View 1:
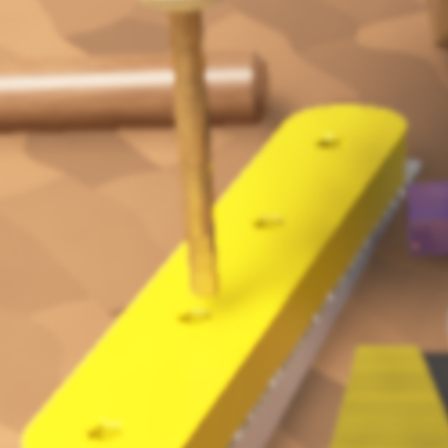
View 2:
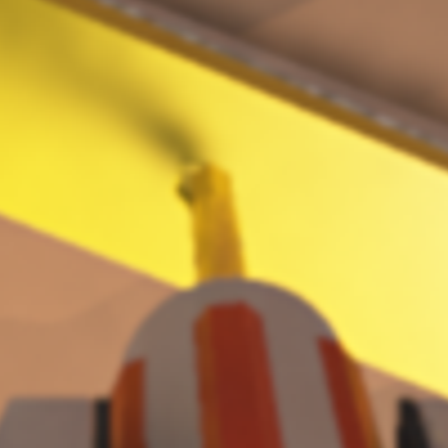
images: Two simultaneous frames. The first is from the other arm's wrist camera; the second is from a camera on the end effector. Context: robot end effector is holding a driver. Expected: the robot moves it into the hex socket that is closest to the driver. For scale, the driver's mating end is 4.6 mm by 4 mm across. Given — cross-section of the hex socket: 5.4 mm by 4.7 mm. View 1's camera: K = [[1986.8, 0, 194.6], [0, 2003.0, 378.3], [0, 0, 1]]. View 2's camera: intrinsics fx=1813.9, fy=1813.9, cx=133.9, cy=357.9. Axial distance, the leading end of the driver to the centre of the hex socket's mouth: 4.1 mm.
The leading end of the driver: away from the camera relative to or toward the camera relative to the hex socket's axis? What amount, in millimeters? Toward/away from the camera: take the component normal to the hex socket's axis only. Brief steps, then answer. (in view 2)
View 2: tip at (210, 183), hex socket at (200, 187)
View 1: tip at (204, 293), hex socket at (193, 317)
Let g be the gap along the axis, d the offset away from view 2's camera, and s the offset to the right in view 2
s ≈ 1.0 mm
In view 2 it looks -0.4 mm out along the axis: 0.32 g + 0.95 d - 0.01 s = -0.4
In view 1 it looks 3.4 mm out along the axis: 0.89 g - 0.06 d - 0.45 s = 3.4
Solving: g = 4.2 mm, d = -1.8 mm
=> toward, 1.8 mm
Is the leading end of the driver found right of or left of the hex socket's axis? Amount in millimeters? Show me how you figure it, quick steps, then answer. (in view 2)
Tip at (210, 183), hex socket at (200, 187)
Gap along the axis ≈ 4.1 mm
Pushed straight in, it lands at (208, 170)
Its miss has a component of 10.0 px right
Scale that way ≈ 10.01 px/mm
Offset = 10.0 / 10.01 = 1.0 mm
=> right, 1.0 mm
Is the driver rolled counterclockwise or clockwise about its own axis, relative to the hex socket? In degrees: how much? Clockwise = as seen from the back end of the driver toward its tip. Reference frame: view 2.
counterclockwise, 23°
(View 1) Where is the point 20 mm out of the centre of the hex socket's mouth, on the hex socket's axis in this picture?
(184, 190)
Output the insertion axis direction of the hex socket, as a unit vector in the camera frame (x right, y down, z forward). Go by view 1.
[0.07, 0.88, 0.48]
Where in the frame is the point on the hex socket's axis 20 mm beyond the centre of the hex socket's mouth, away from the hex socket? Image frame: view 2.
(208, 258)
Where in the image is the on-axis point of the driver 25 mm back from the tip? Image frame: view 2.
(221, 276)
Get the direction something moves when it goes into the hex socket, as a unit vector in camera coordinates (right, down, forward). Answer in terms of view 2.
[0.00, -0.41, 0.91]
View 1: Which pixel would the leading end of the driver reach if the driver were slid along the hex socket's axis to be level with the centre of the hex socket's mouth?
(206, 318)
